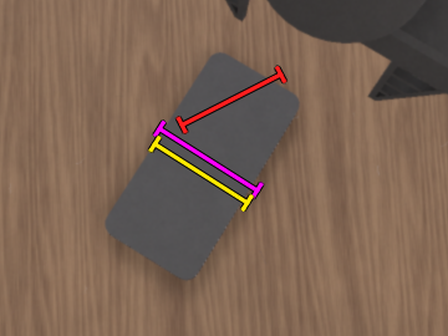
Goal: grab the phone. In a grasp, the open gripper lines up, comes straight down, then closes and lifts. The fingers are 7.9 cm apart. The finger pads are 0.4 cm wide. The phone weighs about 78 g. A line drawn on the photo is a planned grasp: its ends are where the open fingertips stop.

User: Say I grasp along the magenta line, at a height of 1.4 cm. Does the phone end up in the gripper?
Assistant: No.
